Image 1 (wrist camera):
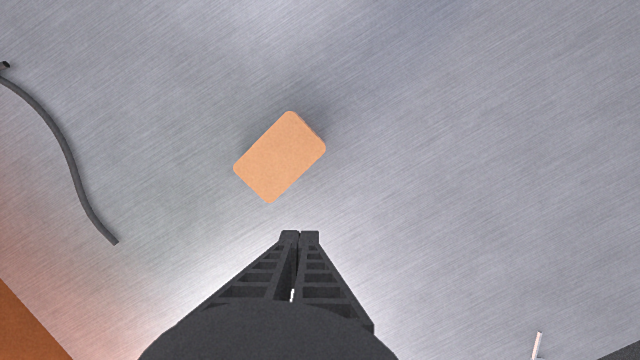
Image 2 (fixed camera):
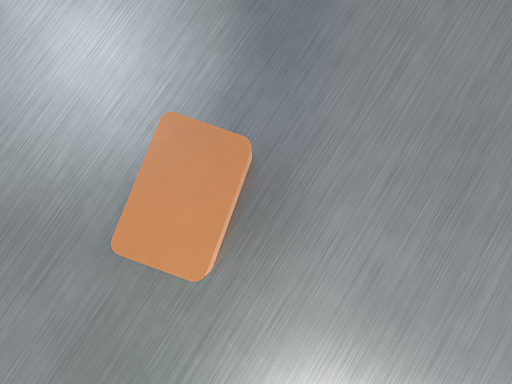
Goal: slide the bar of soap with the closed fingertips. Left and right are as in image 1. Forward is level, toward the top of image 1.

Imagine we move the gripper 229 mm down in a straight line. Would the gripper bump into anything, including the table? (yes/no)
yes
